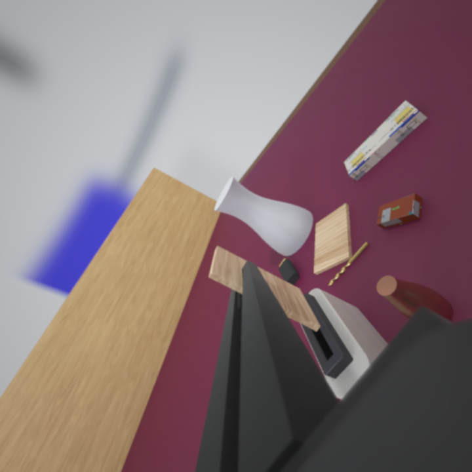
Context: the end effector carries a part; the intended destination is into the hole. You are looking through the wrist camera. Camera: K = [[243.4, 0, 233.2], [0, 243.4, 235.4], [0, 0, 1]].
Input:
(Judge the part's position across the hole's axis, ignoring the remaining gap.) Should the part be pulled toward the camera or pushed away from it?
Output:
pulled
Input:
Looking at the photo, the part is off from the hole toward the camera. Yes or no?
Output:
No
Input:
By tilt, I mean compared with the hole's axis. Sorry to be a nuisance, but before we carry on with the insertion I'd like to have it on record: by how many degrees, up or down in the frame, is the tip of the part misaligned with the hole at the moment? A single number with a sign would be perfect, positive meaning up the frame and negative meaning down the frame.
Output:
-2°
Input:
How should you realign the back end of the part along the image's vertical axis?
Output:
Tilt it down
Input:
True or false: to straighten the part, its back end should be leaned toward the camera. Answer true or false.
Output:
true
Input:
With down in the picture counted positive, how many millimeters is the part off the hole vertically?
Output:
-10.6 mm
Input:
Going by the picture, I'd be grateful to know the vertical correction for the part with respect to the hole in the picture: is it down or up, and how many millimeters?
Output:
Down, 10.6 mm
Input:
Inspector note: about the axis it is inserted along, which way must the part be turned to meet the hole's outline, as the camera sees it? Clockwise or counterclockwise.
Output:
clockwise
